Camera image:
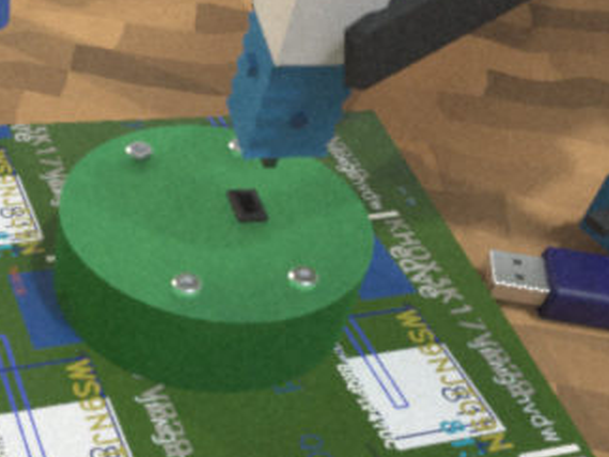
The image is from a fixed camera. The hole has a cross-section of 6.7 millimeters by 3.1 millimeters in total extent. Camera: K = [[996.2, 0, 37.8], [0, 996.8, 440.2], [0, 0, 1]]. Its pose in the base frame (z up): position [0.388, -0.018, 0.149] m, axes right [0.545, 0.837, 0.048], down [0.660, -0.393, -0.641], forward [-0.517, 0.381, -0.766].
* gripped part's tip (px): (265, 157)
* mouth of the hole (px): (247, 202)
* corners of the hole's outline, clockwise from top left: (235, 192), (250, 192), (260, 212), (245, 213)
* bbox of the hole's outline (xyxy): [235, 192, 260, 213]
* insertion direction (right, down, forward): [-0.05, 0.64, 0.77]
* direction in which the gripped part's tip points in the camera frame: [-0.06, 0.53, 0.84]
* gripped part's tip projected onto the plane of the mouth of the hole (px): (245, 235)
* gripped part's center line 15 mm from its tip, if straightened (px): (285, 81)

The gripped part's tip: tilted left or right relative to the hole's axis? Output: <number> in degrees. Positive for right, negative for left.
-3

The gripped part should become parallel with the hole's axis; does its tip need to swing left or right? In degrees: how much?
3° right

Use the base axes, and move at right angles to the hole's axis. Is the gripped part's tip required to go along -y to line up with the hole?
no

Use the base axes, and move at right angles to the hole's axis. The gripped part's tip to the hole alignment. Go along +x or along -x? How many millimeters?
7.7 mm -x

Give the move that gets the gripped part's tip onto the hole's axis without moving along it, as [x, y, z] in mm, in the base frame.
[-7.7, 7.4, 0.0]

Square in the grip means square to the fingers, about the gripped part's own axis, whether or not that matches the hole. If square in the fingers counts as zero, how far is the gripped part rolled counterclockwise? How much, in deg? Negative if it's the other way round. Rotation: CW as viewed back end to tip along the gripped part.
-26

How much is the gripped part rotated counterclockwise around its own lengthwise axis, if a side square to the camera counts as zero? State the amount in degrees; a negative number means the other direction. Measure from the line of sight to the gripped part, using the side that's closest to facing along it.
25

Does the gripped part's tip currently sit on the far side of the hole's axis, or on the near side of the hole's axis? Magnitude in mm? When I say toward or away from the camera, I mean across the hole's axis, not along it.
10.6 mm to the near side

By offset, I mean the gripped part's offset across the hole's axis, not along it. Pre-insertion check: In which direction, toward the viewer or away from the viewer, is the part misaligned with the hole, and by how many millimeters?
Toward the viewer, 10.6 mm

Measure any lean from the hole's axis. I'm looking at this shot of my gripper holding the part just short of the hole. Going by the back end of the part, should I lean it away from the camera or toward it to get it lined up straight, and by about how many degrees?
Away from the camera, 7°

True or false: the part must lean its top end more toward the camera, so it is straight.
False
